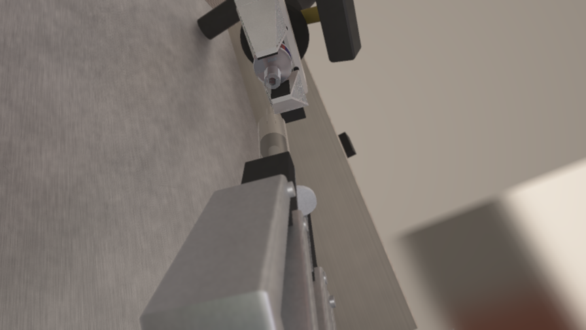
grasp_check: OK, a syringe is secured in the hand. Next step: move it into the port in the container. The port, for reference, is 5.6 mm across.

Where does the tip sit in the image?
[270, 109]
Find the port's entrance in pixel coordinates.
[272, 81]
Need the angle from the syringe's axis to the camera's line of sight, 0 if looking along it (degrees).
30
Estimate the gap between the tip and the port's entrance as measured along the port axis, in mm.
36.0
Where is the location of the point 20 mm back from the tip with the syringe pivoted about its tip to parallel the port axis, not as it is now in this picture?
[269, 125]
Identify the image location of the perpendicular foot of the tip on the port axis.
[271, 104]
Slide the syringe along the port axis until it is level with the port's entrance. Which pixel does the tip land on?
[270, 85]
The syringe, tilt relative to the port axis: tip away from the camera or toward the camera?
toward
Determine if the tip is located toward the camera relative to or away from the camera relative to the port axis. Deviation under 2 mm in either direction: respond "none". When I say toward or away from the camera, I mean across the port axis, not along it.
away
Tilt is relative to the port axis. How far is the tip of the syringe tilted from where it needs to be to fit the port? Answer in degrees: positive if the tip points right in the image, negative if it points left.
-4°
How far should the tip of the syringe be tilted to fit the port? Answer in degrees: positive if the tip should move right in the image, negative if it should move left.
+4°
